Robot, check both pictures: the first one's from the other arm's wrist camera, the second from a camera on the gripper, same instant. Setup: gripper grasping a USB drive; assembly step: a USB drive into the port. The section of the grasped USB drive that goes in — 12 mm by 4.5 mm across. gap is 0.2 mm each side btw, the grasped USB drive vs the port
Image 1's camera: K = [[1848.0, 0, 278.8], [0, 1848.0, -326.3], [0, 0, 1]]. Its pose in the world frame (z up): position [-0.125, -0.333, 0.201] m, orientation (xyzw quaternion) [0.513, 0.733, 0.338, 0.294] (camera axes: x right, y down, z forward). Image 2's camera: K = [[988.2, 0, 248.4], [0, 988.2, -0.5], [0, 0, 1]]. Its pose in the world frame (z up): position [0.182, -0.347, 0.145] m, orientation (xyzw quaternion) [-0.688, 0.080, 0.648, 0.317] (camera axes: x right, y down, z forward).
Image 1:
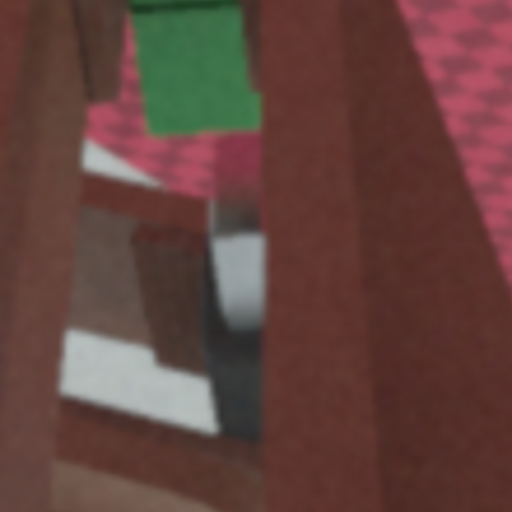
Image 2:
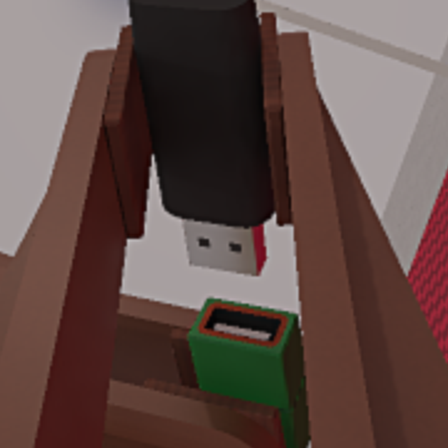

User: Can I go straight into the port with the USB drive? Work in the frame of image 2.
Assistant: Not yet. Tilt the USB drive's rear end 2° left, pivoting on its leading end. Shift the USB drive 0.0022 m toward the camera. Then guide it straight in.
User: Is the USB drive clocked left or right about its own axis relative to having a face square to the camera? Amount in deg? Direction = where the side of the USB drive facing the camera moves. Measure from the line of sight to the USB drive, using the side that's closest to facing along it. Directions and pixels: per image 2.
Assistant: Left, 26°
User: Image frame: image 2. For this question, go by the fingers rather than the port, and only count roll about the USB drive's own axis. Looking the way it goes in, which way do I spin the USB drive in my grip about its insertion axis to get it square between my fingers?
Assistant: Counterclockwise
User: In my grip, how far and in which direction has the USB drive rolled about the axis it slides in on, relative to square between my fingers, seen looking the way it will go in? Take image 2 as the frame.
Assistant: 20° clockwise
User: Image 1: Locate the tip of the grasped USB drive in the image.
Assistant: (239, 182)
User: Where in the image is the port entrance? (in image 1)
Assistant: (206, 66)
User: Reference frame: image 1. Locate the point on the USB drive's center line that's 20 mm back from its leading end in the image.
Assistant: (262, 335)
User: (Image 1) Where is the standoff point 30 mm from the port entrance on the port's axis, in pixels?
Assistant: (237, 316)
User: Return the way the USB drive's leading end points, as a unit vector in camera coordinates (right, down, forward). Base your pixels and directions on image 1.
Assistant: [-0.09, -0.85, -0.52]
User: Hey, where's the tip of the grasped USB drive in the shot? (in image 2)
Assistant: (228, 262)
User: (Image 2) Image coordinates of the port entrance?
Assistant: (242, 324)
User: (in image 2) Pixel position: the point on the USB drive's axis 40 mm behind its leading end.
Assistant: (198, 52)
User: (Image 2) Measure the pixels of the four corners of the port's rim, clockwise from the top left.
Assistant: (214, 306), (282, 319), (273, 342), (203, 328)
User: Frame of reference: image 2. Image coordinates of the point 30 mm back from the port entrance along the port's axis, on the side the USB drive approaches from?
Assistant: (215, 183)
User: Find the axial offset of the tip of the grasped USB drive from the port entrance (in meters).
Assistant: 0.0120 m
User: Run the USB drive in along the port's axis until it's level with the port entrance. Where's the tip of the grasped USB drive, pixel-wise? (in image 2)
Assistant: (238, 315)
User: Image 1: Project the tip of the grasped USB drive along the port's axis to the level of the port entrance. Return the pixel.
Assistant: (226, 76)
